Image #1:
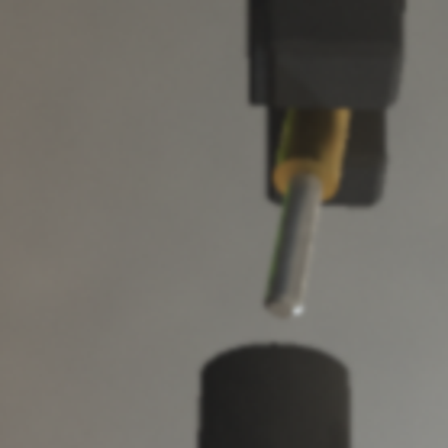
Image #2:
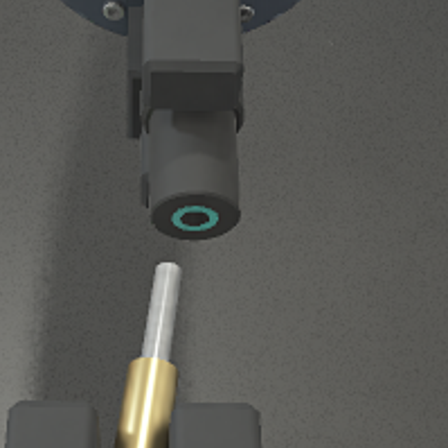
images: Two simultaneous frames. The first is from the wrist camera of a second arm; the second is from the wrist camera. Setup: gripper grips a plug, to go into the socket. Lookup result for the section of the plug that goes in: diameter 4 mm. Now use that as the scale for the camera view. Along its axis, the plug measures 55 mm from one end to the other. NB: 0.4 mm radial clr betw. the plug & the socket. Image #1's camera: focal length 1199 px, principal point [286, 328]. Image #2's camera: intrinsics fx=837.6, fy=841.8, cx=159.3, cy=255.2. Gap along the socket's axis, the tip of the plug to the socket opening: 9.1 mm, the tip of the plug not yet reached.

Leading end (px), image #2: [169, 267]
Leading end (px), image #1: [281, 310]
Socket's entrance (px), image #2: [195, 218]
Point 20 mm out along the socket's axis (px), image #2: [197, 335]
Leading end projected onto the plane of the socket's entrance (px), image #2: [168, 216]
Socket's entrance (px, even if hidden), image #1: [275, 373]
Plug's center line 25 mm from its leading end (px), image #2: [146, 416]

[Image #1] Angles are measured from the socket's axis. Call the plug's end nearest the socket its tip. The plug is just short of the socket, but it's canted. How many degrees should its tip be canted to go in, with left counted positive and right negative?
-8°

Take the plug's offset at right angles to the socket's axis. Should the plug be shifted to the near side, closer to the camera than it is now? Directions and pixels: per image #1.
Yes

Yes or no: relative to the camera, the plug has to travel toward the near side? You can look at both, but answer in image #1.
Yes
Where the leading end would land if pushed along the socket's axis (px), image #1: [280, 390]
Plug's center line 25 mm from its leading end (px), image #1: [314, 135]

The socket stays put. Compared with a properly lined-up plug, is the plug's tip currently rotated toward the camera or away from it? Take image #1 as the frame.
The tip is rotated 8° toward the camera.

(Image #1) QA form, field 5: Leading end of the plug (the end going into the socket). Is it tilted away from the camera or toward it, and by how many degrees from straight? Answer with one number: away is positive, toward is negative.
-8°

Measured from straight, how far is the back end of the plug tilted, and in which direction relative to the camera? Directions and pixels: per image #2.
9°, toward the camera

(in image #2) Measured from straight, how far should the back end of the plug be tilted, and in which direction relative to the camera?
9°, away from the camera
